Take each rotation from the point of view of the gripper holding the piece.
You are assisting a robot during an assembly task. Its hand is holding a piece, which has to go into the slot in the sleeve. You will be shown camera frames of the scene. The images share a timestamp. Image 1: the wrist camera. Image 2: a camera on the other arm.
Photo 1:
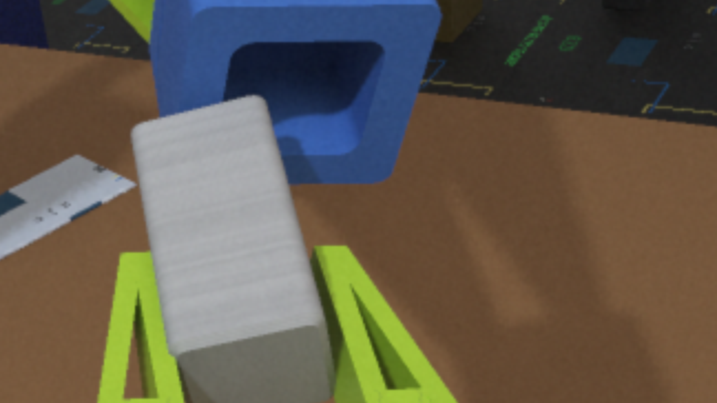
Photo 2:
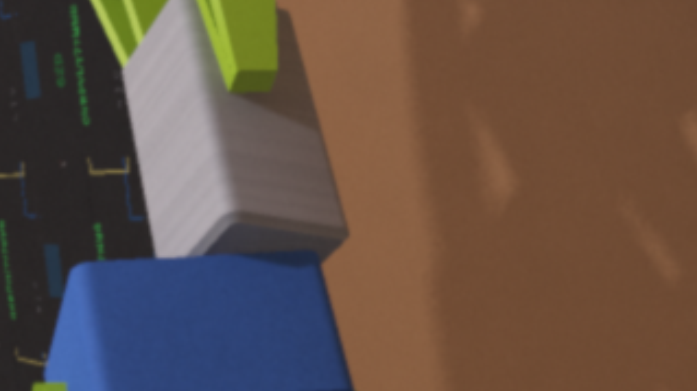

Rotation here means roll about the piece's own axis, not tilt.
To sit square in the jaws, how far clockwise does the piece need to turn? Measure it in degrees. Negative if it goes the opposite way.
17
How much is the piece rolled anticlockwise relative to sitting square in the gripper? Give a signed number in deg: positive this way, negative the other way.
17
